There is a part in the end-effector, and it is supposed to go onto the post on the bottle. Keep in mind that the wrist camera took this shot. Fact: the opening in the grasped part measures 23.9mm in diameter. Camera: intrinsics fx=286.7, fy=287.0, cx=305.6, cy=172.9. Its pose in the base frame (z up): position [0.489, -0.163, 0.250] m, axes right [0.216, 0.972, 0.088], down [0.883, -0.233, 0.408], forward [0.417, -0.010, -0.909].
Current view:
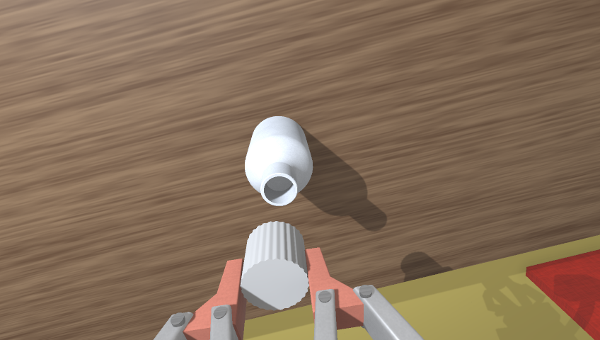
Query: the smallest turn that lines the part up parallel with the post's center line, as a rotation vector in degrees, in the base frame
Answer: [0, 0, 0]
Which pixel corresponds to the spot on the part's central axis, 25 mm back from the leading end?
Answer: (275, 283)
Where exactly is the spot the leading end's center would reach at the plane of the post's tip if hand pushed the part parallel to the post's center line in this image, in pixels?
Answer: (276, 201)
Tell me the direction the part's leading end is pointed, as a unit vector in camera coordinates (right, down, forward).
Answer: [-0.09, -0.41, 0.91]
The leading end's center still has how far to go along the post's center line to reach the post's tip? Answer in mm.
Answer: 42.5 mm
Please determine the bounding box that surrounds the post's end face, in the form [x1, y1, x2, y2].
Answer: [261, 173, 297, 205]
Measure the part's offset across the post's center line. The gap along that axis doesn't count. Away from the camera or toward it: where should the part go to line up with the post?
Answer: Toward it
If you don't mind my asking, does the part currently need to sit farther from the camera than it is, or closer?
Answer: closer
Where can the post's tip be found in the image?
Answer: (279, 190)
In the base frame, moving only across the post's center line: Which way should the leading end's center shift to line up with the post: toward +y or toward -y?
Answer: +y
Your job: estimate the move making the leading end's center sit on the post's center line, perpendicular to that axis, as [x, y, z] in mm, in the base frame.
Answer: [-7.3, 3.9, 0.0]
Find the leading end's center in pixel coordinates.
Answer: (275, 245)
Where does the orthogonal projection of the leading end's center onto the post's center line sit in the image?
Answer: (279, 231)
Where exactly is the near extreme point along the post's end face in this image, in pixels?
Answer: (279, 173)
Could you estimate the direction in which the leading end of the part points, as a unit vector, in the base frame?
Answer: [0.00, 0.00, -1.00]
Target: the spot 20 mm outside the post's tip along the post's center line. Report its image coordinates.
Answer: (279, 207)
